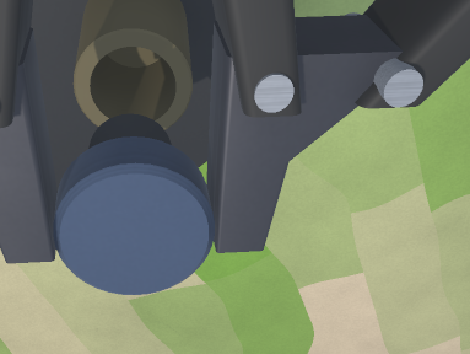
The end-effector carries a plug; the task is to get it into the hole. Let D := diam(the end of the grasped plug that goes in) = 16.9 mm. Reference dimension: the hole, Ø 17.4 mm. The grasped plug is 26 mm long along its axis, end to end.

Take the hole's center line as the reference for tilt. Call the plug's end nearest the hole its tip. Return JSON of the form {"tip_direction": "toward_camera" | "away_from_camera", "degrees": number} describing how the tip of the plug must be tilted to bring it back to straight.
{"tip_direction": "toward_camera", "degrees": 7.2}
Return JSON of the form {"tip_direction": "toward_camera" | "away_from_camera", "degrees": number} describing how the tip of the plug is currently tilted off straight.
{"tip_direction": "away_from_camera", "degrees": 7.2}
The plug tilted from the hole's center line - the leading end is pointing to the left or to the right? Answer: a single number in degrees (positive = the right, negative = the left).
-2.3
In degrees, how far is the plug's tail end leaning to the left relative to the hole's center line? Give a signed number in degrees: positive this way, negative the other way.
-2.3
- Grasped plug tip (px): (130, 152)
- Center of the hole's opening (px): (133, 88)
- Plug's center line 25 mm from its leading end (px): (134, 236)
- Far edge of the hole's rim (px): (131, 125)
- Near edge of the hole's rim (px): (134, 46)
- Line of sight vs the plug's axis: 28.6°
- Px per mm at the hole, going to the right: 5.0
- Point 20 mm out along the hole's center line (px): (131, 147)
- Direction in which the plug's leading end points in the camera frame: [-0.06, -0.65, 0.75]
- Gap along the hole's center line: 22 mm
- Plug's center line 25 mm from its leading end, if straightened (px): (127, 253)
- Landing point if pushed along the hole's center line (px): (132, 88)
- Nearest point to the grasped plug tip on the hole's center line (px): (131, 152)
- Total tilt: 7.6°
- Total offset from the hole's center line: 0 mm
